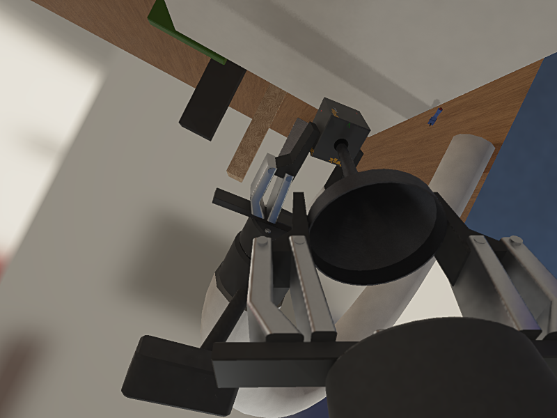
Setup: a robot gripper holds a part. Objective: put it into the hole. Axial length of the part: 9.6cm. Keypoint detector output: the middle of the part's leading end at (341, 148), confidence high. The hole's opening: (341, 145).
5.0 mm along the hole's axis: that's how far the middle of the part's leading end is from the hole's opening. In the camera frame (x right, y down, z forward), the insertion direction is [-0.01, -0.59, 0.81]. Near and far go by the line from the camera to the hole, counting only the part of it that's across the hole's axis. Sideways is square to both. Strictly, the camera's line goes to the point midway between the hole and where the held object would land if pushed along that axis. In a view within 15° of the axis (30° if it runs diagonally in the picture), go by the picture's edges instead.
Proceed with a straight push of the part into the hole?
Yes. It's lined up and straight, so guide it straight in.
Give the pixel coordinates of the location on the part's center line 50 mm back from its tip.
(355, 186)
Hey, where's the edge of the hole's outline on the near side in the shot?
(338, 139)
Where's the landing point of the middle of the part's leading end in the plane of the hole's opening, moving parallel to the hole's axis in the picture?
(340, 145)
